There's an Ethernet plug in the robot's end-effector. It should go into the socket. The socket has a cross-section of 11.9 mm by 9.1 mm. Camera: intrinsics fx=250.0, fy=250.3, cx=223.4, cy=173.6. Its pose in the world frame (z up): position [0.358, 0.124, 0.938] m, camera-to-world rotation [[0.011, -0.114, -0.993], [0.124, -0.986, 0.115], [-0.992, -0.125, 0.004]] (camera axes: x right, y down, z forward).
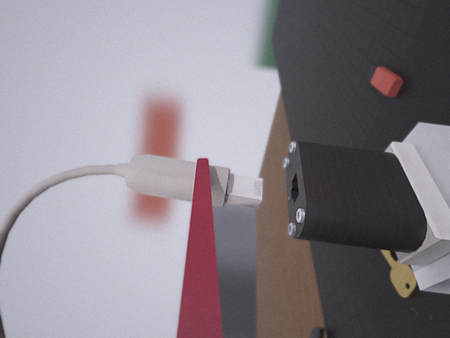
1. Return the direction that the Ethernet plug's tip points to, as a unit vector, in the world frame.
[-0.02, -0.04, -1.00]
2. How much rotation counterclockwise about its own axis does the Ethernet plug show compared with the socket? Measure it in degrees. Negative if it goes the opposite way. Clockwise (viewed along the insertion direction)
1
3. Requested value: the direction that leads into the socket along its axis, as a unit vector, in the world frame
[0.00, 0.00, -1.00]
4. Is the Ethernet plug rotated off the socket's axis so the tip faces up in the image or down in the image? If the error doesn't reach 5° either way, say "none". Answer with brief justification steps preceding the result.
Tip at (261, 193)
50 mm back along its center line: (147, 174)
If it were straight, that would be at (147, 179)
The difference has a component of 4.9 px up in the image
At about 2.31 px/mm, that's 4.9 / 2.31 = 2.1 mm
Its back end leans asin(2.1 / 50) = 2° that way, so its tip points down in the image
Final answer: none
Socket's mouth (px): (295, 187)
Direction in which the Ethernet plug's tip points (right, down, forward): [0.99, 0.17, 0.01]
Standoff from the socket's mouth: 13.6 mm
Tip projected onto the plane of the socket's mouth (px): (292, 197)
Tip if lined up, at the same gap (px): (263, 183)
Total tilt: 3°
